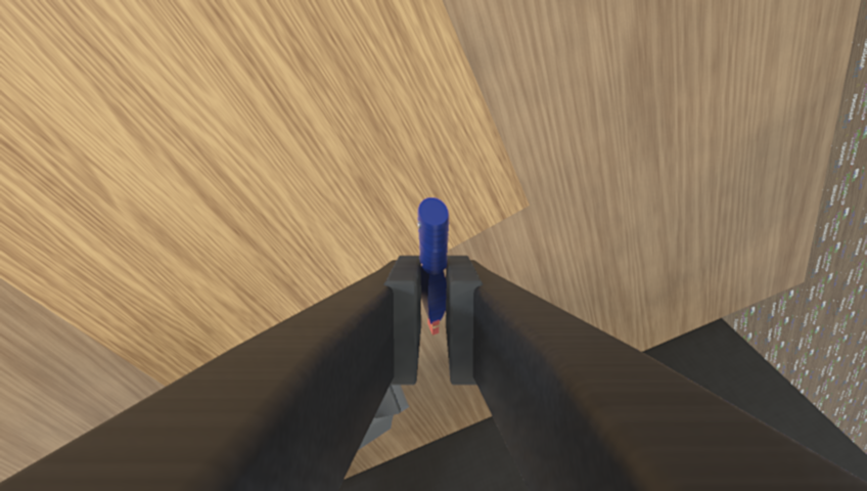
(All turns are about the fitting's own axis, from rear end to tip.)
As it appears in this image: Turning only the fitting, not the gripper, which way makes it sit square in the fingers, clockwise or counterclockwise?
clockwise
